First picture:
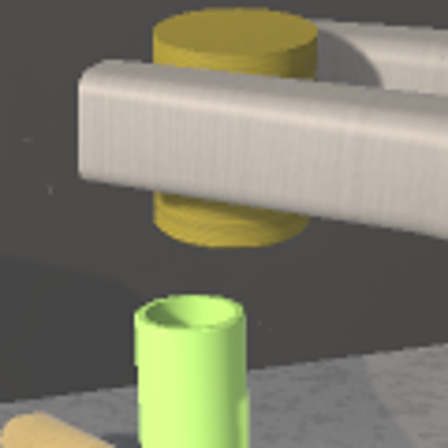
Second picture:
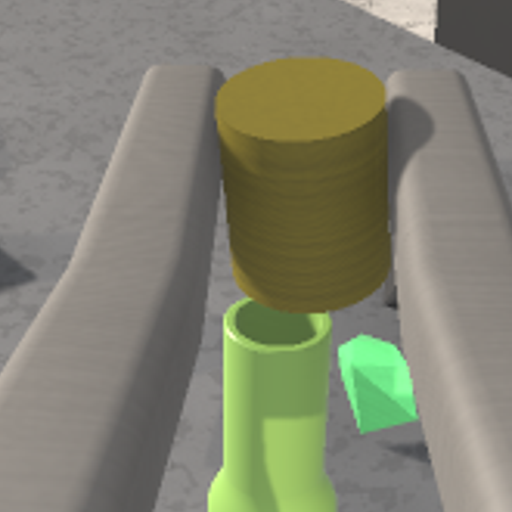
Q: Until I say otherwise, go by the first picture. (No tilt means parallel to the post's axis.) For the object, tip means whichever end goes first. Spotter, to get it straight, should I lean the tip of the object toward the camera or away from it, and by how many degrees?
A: Toward the camera, 6.7°
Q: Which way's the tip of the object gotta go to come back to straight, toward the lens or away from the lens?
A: Toward
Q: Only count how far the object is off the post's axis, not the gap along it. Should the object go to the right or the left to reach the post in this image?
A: The left
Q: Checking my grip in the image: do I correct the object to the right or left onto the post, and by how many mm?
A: Left, 4.1 mm
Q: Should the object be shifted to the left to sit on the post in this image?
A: Yes
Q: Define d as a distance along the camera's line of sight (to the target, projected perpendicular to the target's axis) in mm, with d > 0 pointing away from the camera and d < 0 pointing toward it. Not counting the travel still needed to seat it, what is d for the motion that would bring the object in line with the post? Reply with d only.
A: -1.4
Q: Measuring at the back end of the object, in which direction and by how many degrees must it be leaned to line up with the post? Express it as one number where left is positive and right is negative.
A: +2.4°
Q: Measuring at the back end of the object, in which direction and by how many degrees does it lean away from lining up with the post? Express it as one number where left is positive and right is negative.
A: -2.4°
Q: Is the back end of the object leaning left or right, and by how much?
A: Right, 2.4°
